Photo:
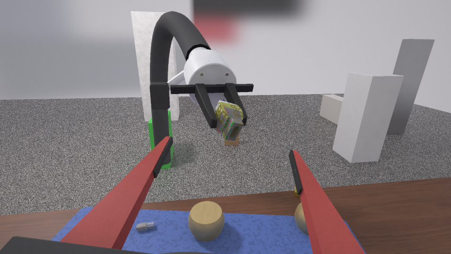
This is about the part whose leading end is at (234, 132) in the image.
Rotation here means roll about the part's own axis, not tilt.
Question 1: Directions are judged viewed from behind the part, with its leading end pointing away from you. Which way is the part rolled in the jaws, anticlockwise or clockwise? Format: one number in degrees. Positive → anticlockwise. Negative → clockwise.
18

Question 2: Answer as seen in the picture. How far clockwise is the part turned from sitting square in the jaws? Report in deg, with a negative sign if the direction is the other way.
18

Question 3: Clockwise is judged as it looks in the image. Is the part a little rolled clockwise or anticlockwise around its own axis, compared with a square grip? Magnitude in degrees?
18 degrees clockwise
